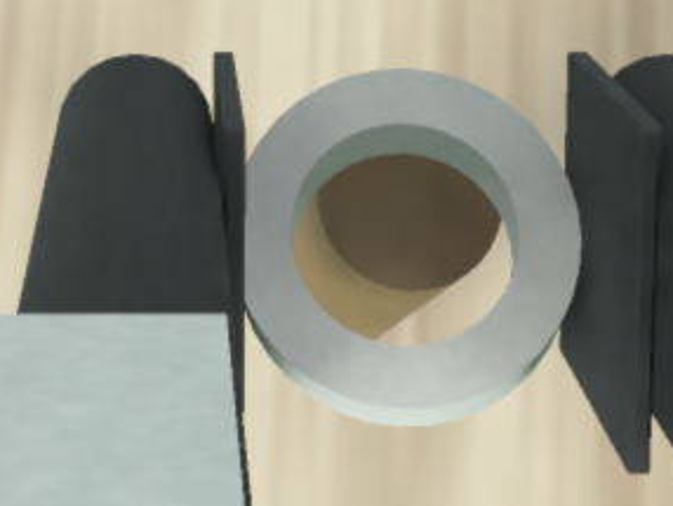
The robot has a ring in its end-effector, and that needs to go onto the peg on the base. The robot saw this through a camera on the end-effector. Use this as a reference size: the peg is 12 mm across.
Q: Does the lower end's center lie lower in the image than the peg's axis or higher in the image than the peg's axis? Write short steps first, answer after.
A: Lower end at (401, 257), peg at (410, 196)
Gap along the axis ≈ 4.6 mm
Pushed straight on, it lands at (393, 266)
Its miss has a component of 69.5 px toward the bottom of the picture
Scale that way ≈ 15.83 px/mm
Offset = 69.5 / 15.83 = 4.4 mm
=> Lower

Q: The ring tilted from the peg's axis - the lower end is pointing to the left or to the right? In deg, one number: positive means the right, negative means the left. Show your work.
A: Lower end at (401, 257)
10 mm back along its center line: (405, 210)
If it were straight, that would be at (423, 236)
The difference has a component of 16.5 px to the left
At about 17.81 px/mm, that's 16.5 / 17.81 = 0.9 mm
Its top leans asin(0.9 / 10) = 5° that way, so its lower end points to the right
=> 5

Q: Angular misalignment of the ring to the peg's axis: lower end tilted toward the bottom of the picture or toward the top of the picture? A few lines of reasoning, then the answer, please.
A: Lower end at (401, 257)
10 mm back along its center line: (405, 210)
If it were straight, that would be at (423, 236)
The difference has a component of 26.1 px toward the top of the picture
At about 17.95 px/mm, that's 26.1 / 17.95 = 1.5 mm
Its top leans asin(1.5 / 10) = 9° that way, so its lower end points toward the bottom of the picture
=> Down

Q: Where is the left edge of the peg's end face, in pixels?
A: (317, 196)

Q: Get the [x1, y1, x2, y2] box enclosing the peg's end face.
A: [317, 105, 502, 291]

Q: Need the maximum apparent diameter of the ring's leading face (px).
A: 337

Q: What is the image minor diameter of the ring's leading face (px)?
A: 323

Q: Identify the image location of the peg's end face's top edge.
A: (406, 104)

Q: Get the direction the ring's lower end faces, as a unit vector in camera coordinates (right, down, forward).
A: [0.09, 0.44, 0.89]

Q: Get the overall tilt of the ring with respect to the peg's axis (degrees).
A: 10

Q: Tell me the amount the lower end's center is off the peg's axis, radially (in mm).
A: 4.6
